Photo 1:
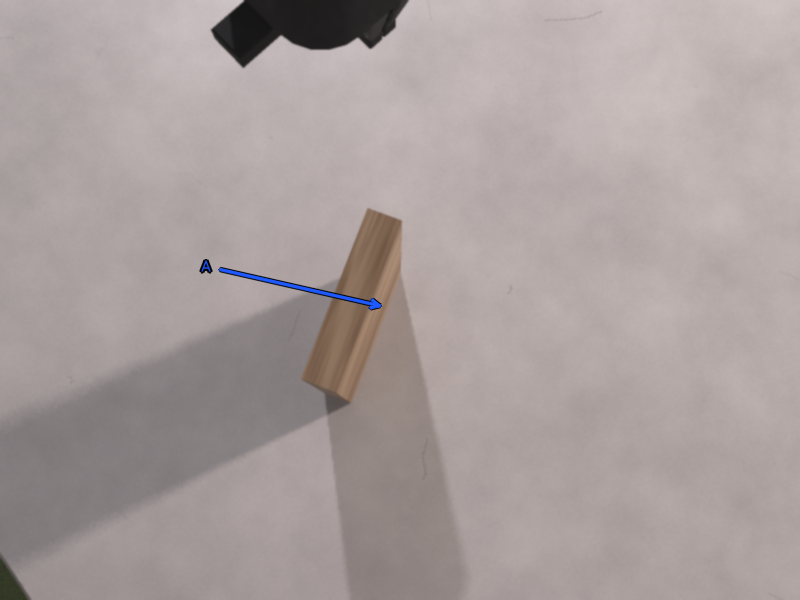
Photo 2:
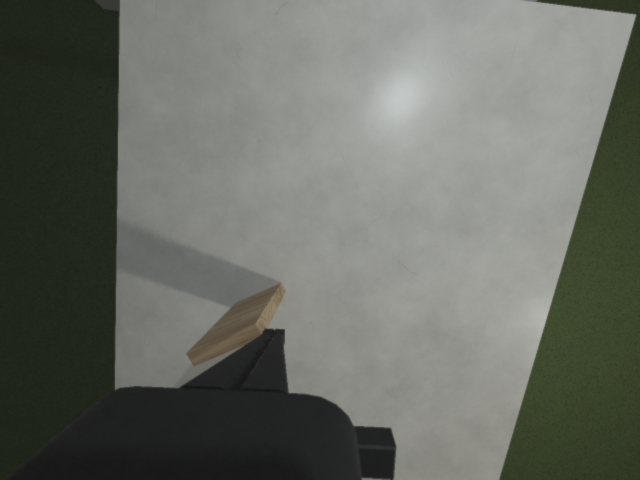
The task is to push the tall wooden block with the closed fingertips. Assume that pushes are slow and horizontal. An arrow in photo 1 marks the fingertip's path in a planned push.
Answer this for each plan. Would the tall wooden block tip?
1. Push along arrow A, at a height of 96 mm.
Yes
